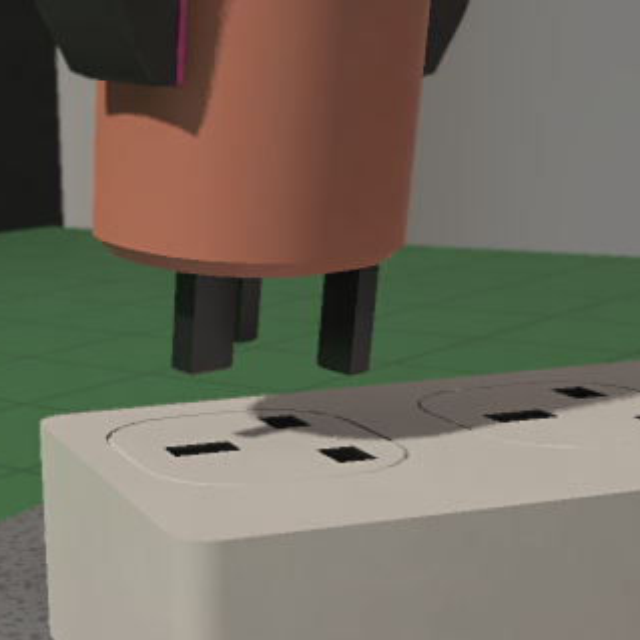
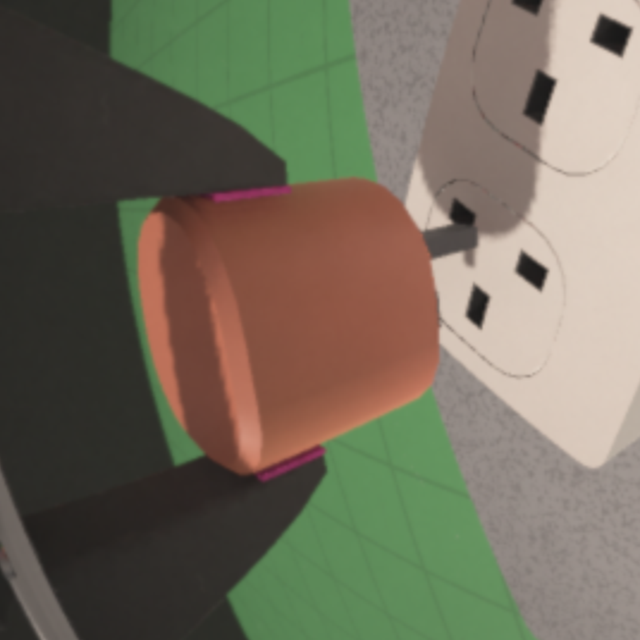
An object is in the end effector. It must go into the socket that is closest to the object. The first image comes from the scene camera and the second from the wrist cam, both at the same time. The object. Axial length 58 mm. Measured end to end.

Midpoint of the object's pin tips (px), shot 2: (431, 272)
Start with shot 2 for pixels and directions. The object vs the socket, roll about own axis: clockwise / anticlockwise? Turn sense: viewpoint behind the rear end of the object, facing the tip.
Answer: Anticlockwise
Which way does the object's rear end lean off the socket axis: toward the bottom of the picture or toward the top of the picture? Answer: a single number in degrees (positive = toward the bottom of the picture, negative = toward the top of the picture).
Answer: 2
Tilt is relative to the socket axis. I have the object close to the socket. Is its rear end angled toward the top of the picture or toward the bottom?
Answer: Bottom
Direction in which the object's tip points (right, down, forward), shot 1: [-0.03, 0.93, 0.36]
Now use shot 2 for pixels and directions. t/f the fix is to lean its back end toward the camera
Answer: false
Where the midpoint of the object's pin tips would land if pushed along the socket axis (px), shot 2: (468, 263)
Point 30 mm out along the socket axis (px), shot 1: (251, 227)
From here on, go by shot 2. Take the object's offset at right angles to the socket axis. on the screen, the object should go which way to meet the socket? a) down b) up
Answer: a
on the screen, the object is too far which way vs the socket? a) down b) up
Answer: b
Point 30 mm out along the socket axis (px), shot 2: (372, 311)
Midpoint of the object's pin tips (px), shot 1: (239, 362)
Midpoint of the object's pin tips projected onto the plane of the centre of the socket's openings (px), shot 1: (240, 434)
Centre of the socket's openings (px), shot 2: (484, 279)
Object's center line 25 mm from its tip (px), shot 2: (339, 299)
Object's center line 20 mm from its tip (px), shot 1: (249, 221)
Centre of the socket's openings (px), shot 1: (252, 443)
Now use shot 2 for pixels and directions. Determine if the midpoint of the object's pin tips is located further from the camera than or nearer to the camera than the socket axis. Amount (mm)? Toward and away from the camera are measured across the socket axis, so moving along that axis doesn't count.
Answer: 3.8 mm further
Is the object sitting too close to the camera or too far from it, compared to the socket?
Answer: Too far
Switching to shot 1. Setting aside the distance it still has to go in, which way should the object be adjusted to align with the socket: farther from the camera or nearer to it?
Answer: Nearer
